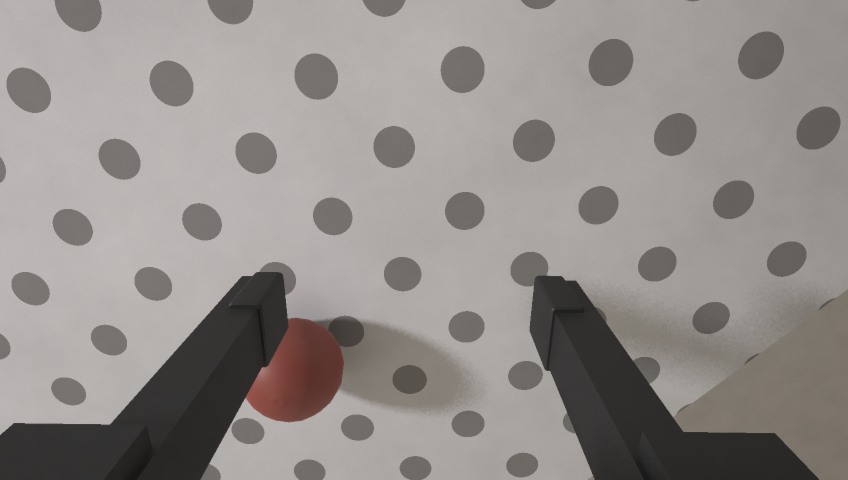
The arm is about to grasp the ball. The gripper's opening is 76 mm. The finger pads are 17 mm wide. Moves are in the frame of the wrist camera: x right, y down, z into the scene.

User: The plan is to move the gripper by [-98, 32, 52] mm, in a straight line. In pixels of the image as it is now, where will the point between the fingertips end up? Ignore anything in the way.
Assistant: [179, 362]

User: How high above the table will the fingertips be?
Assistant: 23 mm

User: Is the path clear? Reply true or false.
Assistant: false

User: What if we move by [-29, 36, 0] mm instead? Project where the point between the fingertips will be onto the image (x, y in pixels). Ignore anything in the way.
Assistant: [316, 419]

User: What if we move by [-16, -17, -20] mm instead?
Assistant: [347, 247]
